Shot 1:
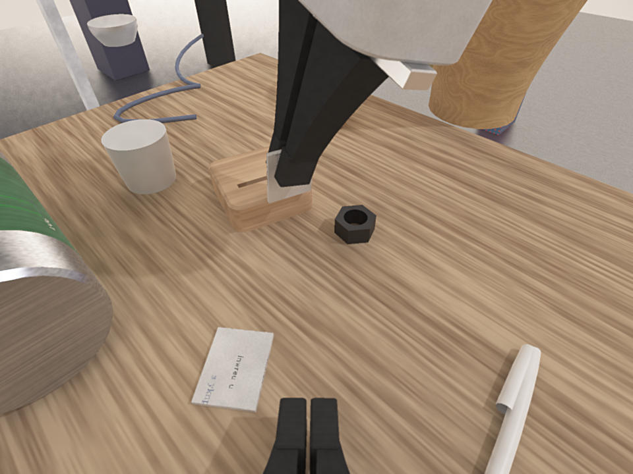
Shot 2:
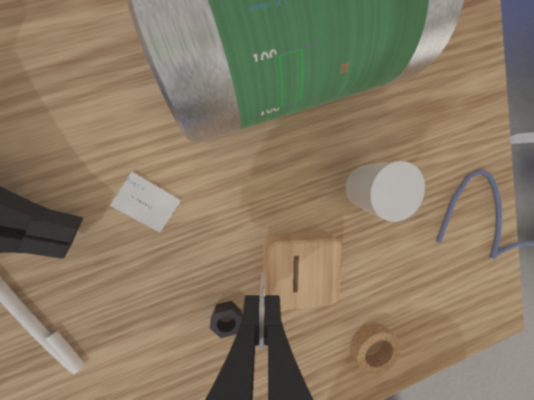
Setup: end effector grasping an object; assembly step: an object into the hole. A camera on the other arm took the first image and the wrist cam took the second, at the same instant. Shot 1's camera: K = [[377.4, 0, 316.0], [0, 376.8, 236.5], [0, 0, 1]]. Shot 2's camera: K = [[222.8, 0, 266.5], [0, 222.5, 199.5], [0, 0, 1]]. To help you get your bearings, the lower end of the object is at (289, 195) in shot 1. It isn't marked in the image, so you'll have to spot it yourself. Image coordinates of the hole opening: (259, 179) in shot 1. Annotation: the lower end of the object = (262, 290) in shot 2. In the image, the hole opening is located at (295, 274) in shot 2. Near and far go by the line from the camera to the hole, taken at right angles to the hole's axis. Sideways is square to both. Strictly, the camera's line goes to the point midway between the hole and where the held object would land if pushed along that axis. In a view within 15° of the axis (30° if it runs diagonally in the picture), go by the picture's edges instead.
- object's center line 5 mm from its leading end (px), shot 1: (289, 189)
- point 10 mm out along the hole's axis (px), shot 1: (257, 164)
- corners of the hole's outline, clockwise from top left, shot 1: (236, 184), (279, 171), (282, 175), (238, 188)
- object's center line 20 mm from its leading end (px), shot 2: (262, 311)
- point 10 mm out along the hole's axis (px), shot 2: (300, 282)
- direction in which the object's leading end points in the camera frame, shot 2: [0.00, -0.19, 0.98]
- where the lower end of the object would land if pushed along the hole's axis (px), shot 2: (262, 289)
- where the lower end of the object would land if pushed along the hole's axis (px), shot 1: (289, 196)
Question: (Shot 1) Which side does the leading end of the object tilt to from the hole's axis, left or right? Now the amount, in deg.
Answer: 4° left
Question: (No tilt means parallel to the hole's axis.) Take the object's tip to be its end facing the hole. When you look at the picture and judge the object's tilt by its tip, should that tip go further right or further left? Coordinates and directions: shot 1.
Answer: The tip should go further right.
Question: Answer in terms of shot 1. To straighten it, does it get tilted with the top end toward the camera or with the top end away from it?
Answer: Top away
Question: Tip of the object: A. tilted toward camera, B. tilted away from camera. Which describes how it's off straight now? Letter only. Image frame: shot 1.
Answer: B
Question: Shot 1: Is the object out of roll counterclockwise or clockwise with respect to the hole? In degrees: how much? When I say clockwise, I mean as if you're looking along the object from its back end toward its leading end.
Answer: 0°
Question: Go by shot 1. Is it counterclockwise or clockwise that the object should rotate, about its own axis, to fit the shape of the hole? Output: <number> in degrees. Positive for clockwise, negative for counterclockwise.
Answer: 0
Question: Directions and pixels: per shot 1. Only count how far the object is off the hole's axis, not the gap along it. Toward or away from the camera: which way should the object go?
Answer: Away from the camera
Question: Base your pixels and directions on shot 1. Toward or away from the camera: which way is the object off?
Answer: Toward the camera
